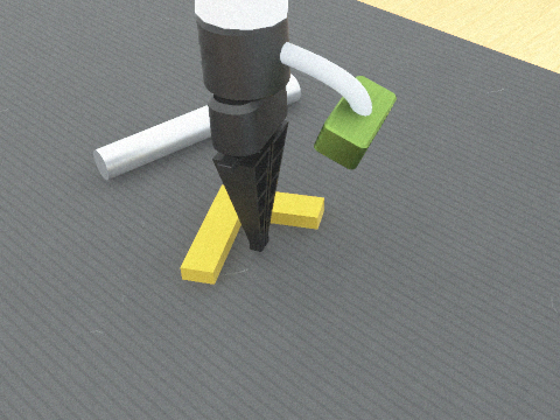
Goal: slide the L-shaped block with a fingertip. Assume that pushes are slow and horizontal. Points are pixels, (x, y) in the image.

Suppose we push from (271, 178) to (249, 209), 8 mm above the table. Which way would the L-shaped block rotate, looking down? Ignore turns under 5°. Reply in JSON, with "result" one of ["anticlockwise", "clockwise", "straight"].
{"result": "straight"}
